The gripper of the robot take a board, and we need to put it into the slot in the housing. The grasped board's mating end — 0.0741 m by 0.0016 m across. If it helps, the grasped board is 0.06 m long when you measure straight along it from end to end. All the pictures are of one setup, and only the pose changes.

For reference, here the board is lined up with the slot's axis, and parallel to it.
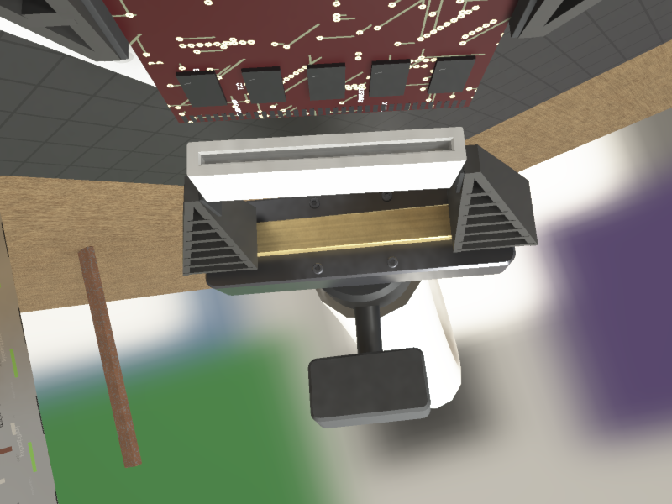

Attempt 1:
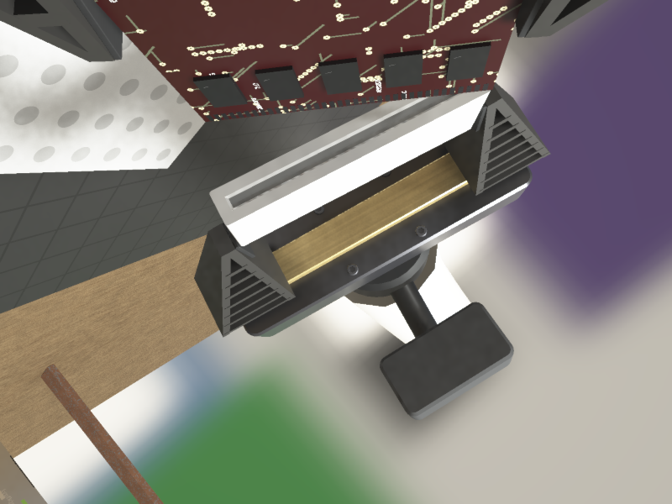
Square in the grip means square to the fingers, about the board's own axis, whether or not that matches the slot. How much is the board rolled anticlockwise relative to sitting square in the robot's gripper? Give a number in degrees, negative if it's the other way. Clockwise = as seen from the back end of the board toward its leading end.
0

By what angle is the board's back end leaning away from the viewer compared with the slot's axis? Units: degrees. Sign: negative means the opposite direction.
-4

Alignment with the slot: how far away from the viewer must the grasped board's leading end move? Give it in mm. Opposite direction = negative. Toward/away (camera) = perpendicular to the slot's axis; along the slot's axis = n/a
-4.2

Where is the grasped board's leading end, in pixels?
(344, 103)

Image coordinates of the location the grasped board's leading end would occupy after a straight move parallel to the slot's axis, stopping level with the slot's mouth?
(344, 126)

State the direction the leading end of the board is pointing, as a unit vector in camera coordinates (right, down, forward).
[0.12, 0.16, 0.98]

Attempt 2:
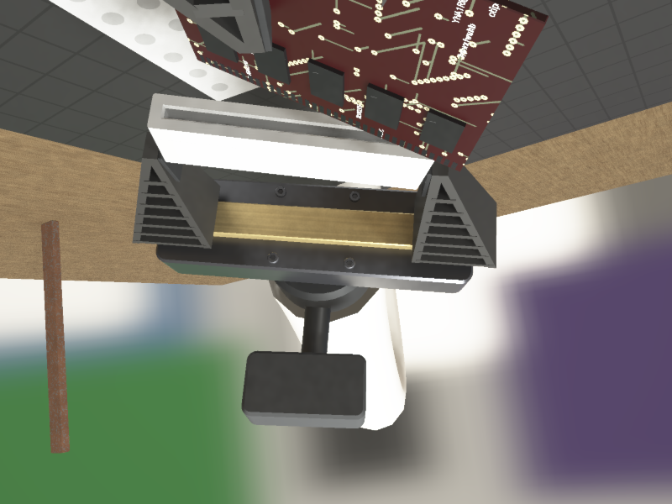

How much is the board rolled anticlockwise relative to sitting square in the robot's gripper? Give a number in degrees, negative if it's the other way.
-28

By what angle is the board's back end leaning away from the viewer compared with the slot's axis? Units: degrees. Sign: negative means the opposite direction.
-2

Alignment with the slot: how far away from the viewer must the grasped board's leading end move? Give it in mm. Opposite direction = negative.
4.9

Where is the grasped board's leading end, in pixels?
(326, 112)

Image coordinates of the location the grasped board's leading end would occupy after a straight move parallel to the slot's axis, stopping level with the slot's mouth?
(322, 145)

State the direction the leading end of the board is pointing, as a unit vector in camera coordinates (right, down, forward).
[0.01, 0.22, 0.98]

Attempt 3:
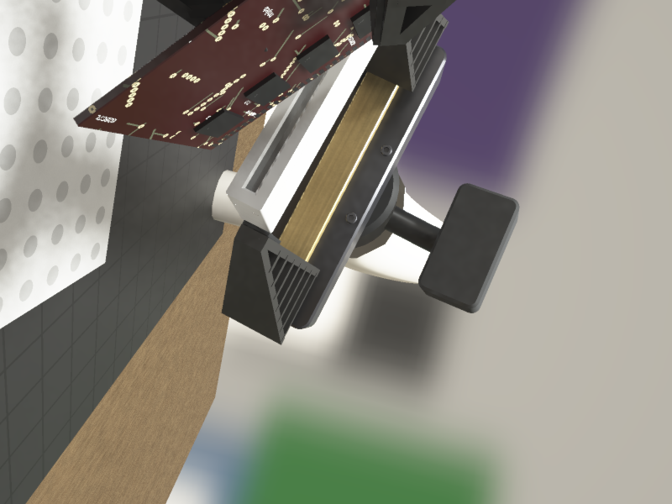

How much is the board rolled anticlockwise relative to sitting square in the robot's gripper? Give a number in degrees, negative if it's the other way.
29

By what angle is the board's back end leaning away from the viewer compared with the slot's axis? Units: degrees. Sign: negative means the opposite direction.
-19

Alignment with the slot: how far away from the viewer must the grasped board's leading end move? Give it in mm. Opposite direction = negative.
5.5

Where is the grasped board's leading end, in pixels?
(324, 68)

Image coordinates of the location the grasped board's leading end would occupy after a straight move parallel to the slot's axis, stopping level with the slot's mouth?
(325, 93)

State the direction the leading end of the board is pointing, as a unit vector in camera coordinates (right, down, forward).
[0.15, -0.11, 0.98]

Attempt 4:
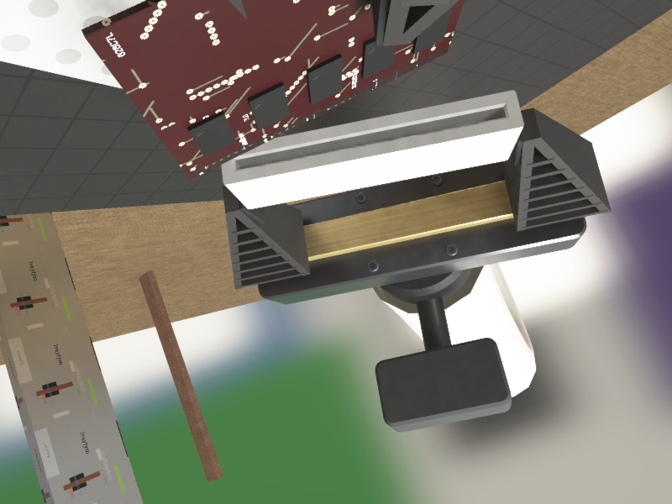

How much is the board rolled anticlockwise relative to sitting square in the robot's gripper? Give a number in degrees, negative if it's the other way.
25

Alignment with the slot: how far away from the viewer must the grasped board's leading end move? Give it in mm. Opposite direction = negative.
-4.3

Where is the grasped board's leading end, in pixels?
(320, 112)

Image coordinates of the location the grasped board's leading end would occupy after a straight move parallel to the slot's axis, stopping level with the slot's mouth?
(327, 133)

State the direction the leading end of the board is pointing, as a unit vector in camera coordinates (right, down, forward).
[0.01, 0.22, 0.98]
